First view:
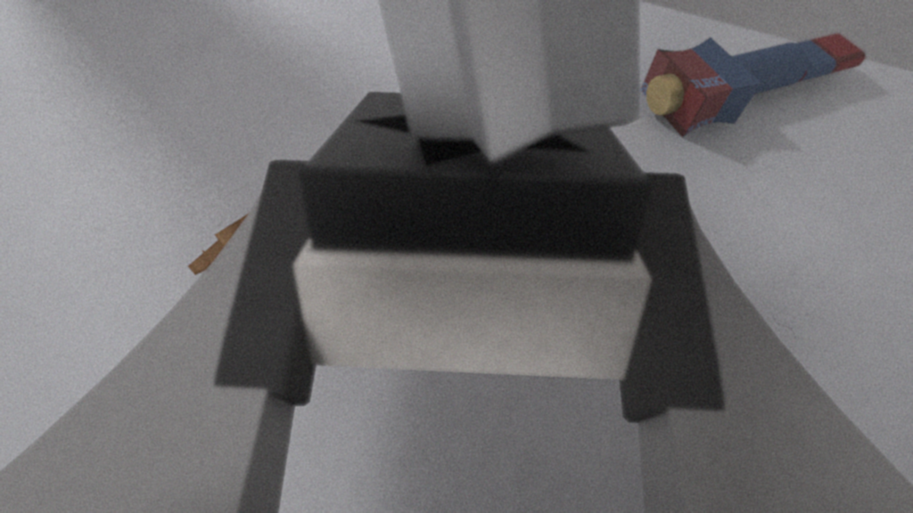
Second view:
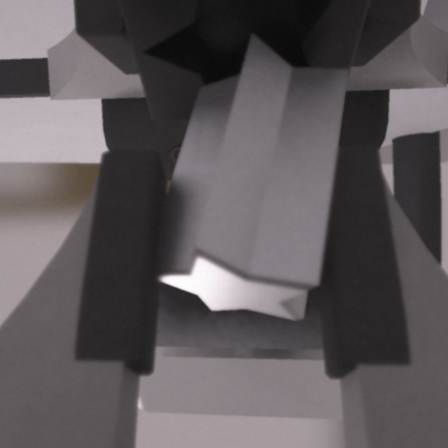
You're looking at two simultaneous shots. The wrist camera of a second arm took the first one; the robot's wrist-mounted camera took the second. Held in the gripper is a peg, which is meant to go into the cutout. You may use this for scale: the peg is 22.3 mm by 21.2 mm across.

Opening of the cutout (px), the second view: (243, 48)
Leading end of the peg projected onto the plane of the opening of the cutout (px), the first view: (522, 144)
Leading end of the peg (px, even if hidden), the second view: (275, 93)
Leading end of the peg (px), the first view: (524, 122)
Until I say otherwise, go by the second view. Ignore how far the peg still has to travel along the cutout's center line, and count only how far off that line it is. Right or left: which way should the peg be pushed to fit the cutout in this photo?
It should be pushed to the left.
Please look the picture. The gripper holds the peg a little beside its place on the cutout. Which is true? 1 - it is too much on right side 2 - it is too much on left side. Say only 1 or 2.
1
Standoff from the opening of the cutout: 2 mm
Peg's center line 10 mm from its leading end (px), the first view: (511, 15)
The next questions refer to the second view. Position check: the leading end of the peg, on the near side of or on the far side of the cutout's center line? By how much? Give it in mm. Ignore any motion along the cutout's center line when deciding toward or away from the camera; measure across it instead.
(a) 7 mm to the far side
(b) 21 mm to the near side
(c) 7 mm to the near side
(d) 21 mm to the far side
a
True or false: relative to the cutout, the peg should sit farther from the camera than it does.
False
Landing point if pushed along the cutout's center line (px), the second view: (275, 82)
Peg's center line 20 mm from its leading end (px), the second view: (250, 207)
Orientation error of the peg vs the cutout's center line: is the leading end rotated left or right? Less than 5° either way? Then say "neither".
Right
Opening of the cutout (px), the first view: (476, 124)
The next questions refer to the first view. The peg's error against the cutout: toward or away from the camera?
Toward
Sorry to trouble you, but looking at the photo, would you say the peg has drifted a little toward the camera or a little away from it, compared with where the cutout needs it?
toward
